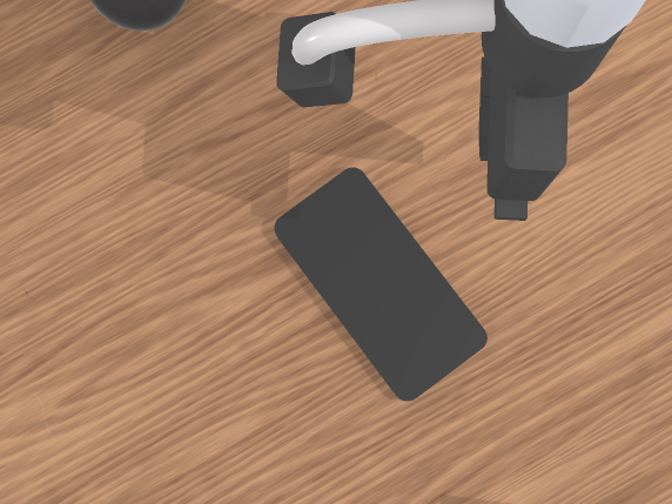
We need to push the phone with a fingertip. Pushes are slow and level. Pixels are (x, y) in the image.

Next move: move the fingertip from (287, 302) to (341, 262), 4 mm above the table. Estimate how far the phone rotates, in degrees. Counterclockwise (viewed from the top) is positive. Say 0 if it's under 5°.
-19
